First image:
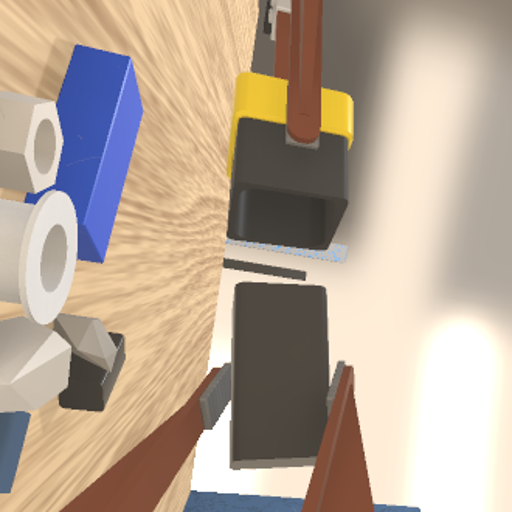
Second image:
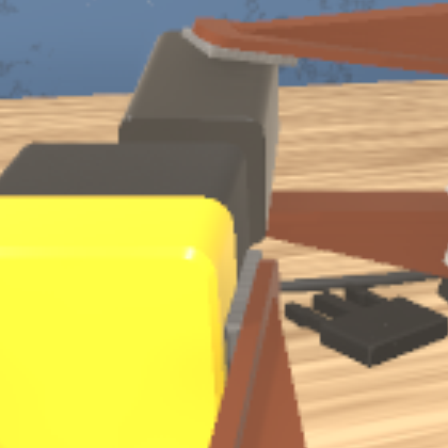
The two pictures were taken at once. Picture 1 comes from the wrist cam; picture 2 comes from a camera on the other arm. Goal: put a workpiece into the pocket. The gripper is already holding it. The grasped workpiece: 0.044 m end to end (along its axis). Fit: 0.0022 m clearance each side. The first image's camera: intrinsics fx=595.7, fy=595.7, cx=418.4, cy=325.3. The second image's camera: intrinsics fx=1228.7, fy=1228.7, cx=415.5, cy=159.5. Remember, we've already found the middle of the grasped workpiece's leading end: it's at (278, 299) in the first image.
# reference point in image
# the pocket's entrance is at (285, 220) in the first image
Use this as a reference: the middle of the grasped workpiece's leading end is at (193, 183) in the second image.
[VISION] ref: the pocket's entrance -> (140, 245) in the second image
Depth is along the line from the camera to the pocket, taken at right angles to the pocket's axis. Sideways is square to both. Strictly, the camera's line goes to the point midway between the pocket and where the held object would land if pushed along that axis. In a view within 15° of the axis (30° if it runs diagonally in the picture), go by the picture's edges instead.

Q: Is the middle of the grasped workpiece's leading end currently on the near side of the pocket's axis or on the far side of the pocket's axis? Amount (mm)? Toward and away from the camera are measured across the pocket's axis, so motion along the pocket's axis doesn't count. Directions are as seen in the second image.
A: 0.1 mm to the far side

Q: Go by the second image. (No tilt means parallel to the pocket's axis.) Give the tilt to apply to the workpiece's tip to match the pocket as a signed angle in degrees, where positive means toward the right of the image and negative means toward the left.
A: -4°

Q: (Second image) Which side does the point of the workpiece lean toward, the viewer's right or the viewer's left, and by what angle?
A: The viewer's right, 4°

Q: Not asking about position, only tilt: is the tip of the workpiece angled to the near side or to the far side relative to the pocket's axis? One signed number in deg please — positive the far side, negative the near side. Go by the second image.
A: 1

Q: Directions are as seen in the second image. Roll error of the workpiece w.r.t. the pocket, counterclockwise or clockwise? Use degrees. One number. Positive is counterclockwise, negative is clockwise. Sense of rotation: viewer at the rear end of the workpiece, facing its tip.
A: 2

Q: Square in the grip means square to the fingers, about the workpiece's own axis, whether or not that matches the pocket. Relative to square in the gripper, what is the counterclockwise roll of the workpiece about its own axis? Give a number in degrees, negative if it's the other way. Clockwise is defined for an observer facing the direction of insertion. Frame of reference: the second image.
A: -20
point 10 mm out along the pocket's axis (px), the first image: (284, 249)
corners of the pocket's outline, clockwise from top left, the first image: (240, 186), (342, 201), (322, 248), (232, 236)
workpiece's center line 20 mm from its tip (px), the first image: (278, 370)
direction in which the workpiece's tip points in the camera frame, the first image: [-0.08, -0.95, 0.30]
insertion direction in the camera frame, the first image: [-0.05, -0.93, 0.37]
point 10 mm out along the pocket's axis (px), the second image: (154, 217)
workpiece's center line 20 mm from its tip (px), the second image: (206, 136)
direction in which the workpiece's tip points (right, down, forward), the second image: [0.05, 0.41, -0.91]
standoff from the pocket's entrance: 27.1 mm
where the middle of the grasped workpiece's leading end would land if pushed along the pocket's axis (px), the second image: (162, 255)
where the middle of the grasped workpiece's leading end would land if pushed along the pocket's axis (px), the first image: (281, 214)
